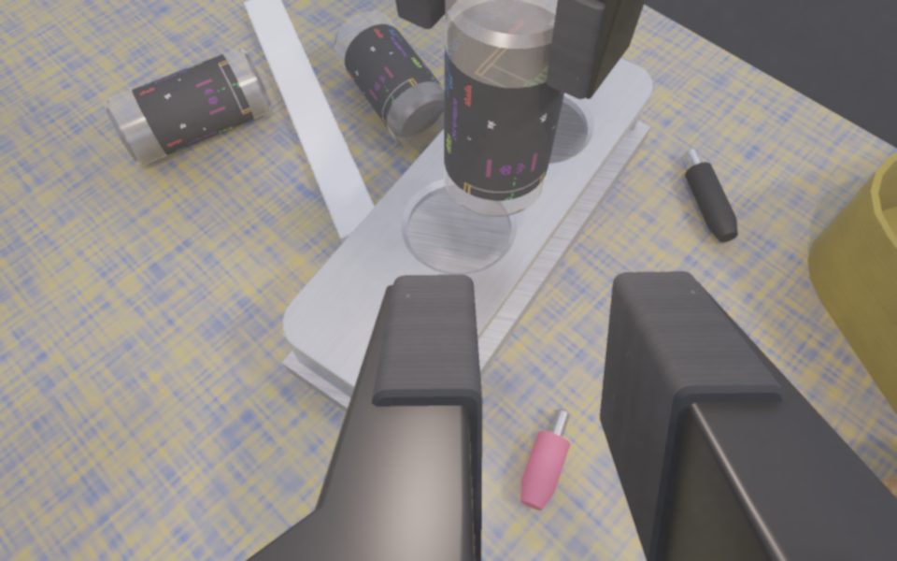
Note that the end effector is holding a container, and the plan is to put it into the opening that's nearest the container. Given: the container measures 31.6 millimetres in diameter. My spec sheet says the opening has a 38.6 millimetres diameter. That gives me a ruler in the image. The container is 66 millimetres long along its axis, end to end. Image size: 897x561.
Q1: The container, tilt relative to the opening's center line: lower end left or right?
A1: left

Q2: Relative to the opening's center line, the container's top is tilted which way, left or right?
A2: right

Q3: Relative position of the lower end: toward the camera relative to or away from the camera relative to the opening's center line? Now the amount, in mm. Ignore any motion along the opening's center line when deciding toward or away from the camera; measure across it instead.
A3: toward, 6 mm

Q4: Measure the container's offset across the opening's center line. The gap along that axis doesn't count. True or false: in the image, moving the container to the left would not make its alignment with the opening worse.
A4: True

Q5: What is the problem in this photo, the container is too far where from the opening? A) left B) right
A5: B

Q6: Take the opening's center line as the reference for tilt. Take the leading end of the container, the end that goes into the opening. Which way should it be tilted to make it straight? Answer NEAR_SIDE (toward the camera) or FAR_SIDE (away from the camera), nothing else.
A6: FAR_SIDE

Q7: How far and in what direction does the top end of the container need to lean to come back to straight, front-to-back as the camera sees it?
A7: 2° toward the camera

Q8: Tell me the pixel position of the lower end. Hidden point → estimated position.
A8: [493, 179]

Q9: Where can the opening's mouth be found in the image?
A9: [458, 223]

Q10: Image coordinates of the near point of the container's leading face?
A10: [493, 215]

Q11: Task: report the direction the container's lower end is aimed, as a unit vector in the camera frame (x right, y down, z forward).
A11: [-0.01, 0.51, 0.86]

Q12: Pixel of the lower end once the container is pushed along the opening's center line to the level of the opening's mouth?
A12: [489, 239]
